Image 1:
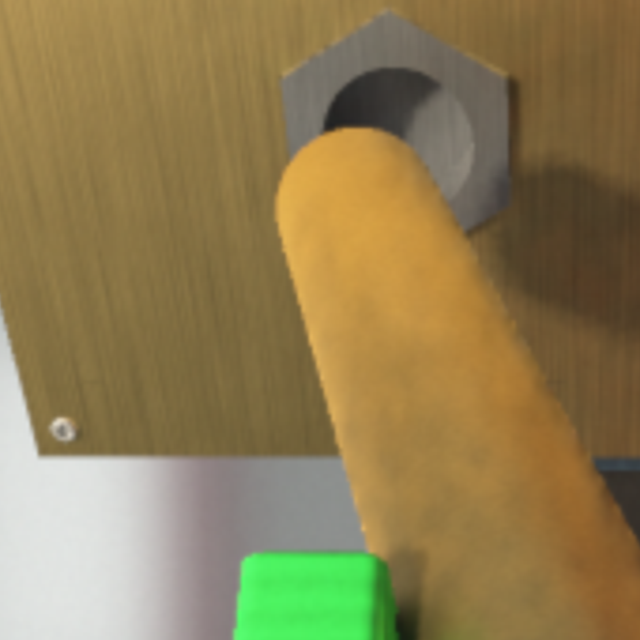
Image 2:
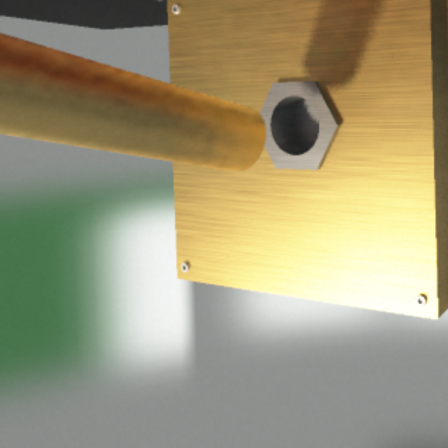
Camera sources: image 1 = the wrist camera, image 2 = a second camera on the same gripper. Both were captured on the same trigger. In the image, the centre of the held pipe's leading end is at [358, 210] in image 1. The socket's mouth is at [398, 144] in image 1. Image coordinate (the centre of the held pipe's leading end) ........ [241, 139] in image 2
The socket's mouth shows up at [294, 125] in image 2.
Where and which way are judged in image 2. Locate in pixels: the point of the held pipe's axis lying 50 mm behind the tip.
[90, 104]
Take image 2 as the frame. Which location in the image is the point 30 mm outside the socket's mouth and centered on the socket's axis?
[235, 131]
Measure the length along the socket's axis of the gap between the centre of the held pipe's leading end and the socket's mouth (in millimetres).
26.3 mm
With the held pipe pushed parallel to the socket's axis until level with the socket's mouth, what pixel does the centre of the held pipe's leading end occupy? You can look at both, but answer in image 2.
[291, 133]
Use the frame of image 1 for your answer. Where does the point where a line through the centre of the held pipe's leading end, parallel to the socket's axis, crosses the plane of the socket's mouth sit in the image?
[378, 135]
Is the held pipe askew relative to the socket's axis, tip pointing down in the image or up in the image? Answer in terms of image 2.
down
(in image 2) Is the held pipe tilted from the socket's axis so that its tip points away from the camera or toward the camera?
toward
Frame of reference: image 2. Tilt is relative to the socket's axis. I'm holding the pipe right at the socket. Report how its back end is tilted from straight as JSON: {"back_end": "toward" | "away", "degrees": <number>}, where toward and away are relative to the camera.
{"back_end": "away", "degrees": 3}
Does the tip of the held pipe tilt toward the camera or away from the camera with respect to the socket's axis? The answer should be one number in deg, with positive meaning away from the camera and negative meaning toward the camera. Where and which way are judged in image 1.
8
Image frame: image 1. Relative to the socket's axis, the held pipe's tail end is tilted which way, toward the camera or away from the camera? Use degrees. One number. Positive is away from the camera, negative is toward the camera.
-8
